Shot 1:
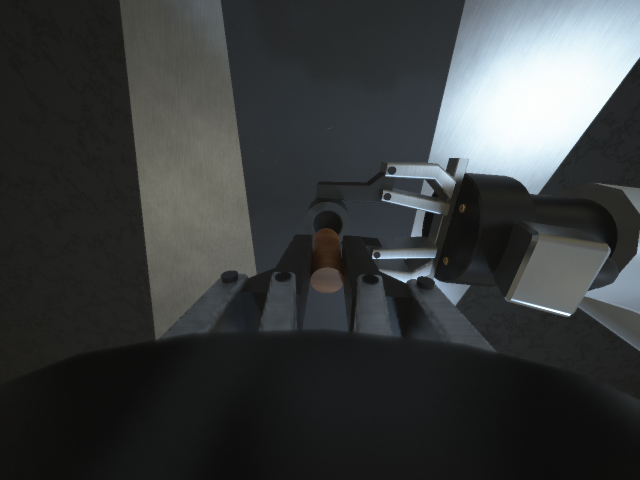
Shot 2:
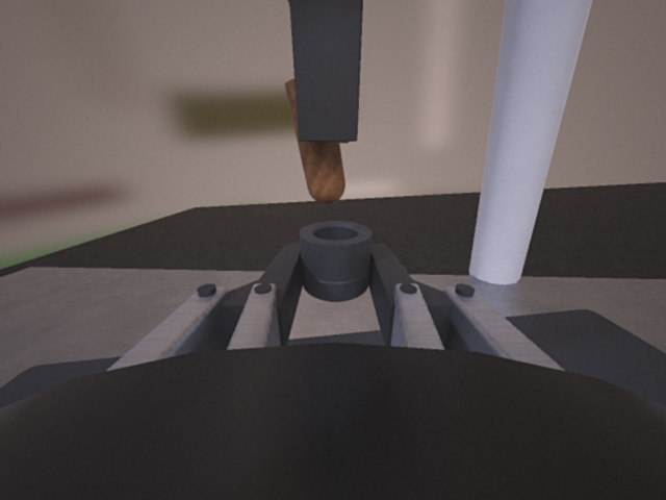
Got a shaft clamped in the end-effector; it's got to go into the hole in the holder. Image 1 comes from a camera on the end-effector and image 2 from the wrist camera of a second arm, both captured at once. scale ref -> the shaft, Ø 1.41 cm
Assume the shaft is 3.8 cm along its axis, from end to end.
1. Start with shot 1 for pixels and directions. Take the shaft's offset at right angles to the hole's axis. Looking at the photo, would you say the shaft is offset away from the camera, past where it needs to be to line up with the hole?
Yes
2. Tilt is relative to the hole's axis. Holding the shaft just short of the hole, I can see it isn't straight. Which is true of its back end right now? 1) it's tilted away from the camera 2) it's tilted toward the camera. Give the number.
1
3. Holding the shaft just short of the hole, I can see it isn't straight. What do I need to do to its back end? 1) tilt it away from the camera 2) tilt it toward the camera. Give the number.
2
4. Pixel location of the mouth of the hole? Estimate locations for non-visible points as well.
(327,225)
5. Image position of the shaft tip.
(326,234)
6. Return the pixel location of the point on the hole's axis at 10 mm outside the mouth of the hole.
(327,230)
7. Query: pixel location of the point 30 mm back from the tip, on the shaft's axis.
(326,268)
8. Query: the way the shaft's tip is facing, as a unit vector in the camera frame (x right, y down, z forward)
[0.00, -0.51, 0.86]
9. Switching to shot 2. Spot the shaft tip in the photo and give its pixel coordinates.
(329,203)
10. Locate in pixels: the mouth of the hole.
(335,231)
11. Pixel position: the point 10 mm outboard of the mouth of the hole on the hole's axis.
(335,206)
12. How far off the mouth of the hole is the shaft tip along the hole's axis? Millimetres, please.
11.2 mm
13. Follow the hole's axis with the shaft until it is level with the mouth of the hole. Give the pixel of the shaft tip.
(330,231)
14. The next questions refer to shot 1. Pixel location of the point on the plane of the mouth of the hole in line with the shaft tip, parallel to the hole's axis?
(326,228)
